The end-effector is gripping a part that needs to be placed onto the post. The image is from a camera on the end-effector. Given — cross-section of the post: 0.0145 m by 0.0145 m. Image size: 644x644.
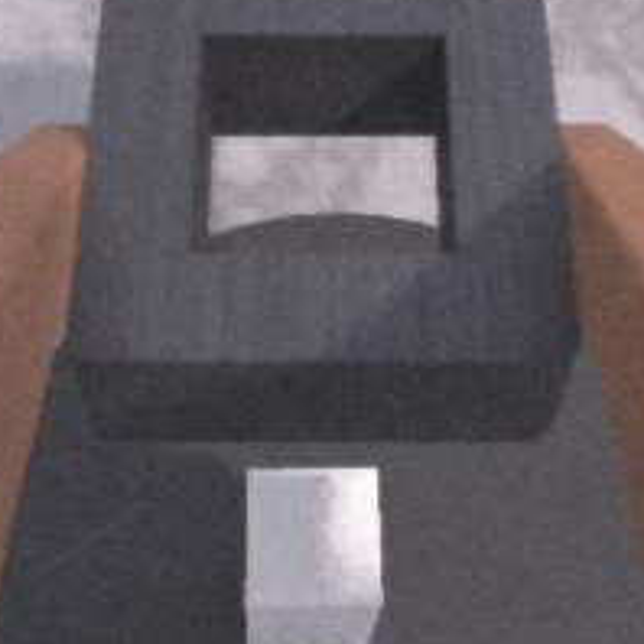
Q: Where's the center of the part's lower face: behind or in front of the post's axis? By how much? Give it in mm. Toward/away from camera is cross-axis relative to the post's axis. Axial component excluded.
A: 23.5 mm behind
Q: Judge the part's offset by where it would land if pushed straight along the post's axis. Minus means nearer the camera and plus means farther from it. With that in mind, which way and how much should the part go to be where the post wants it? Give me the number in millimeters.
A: -23.5 mm
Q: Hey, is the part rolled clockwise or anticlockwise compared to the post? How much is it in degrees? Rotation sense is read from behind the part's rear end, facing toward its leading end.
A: 1° clockwise
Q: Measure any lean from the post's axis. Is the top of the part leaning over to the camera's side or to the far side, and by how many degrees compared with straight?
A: To the far side, 4 degrees.
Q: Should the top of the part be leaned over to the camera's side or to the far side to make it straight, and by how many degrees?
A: To the camera's side, 4 degrees.
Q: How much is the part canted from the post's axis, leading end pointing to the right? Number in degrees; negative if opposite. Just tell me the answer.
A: 2
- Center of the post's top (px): [313, 533]
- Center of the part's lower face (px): [323, 235]
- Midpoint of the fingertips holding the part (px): [323, 140]
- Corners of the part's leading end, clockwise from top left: [126, 60], [520, 60], [556, 443], [90, 443]
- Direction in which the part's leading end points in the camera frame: [0.00, 0.59, 0.80]
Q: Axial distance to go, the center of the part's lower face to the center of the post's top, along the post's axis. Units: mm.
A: Can't tell exactly when looking along the axis: about 16 to 34 mm. A look from the side would help.
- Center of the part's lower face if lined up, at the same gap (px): [321, 465]
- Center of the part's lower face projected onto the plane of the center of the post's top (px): [315, 327]
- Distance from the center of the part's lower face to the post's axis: 23.6 mm
